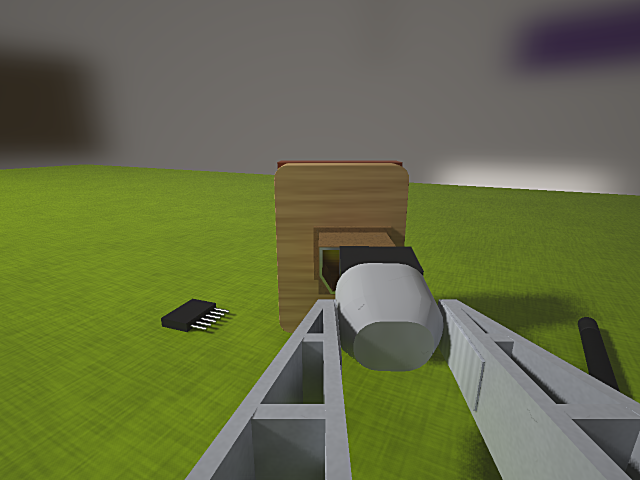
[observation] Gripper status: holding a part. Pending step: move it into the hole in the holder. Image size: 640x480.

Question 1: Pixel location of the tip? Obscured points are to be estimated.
(373, 266)
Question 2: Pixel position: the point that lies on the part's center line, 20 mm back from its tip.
(382, 300)
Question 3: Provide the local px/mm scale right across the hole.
3.0
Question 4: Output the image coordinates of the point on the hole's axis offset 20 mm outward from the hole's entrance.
(363, 297)
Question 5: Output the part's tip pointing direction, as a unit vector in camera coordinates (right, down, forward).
[0.03, -0.39, 0.92]
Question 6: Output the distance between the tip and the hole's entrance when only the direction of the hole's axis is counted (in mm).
3.7
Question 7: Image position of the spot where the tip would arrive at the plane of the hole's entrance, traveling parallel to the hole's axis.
(372, 262)
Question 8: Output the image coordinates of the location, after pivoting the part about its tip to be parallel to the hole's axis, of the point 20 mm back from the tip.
(384, 292)
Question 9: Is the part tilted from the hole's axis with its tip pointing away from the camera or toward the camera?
Toward
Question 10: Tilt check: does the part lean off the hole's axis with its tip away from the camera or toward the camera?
Toward
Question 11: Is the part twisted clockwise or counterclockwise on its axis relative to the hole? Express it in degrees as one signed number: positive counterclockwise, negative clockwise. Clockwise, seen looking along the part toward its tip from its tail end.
0.0
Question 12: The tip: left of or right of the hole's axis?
Right
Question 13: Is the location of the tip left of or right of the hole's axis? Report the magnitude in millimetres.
6.0 mm right
